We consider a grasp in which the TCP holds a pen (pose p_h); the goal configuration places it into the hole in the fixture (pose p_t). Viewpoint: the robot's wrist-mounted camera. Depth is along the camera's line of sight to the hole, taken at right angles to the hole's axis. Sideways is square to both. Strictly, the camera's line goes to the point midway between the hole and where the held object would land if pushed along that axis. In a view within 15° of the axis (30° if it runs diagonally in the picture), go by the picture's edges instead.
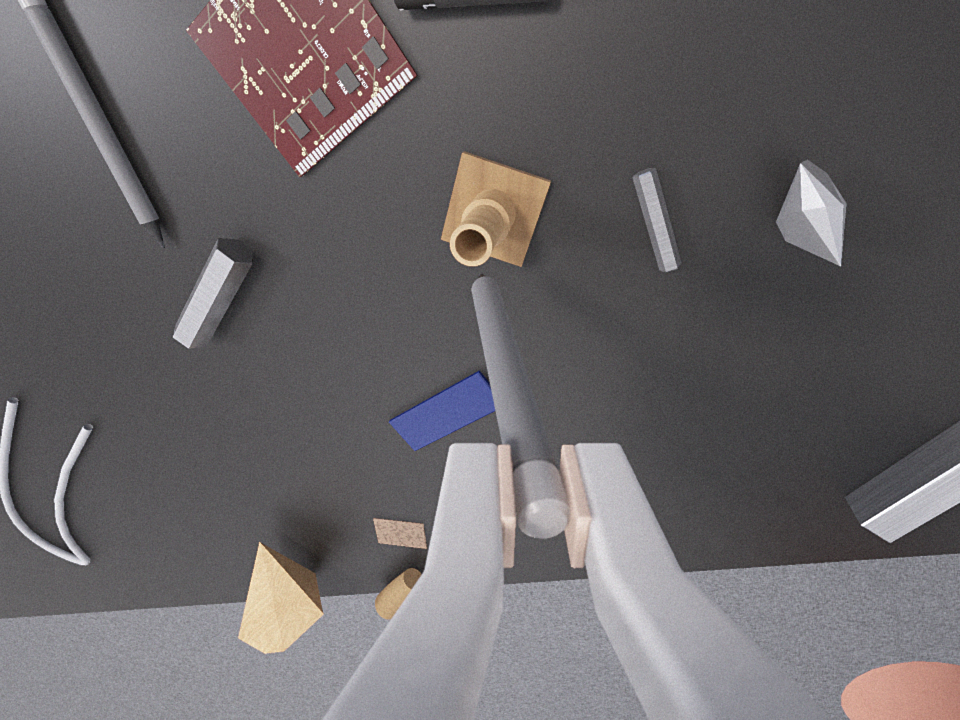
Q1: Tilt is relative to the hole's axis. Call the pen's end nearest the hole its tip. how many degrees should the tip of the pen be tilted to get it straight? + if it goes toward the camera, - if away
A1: +8°

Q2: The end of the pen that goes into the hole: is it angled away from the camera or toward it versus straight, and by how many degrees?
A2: Away from the camera, 8°

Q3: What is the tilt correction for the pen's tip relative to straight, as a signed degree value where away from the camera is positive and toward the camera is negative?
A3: -8°

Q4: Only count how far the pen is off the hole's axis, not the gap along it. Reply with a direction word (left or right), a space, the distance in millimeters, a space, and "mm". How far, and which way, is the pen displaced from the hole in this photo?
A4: right 8 mm

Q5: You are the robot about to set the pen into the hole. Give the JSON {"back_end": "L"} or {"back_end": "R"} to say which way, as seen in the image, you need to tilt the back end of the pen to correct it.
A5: {"back_end": "L"}

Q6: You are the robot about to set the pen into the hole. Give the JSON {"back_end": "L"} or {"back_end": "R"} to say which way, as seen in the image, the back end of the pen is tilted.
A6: {"back_end": "R"}

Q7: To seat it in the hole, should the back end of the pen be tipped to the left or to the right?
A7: left

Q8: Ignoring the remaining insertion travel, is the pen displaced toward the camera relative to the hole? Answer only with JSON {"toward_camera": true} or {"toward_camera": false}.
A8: {"toward_camera": false}

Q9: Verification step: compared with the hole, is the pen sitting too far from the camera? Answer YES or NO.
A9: YES

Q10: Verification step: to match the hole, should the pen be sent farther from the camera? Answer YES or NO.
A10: NO
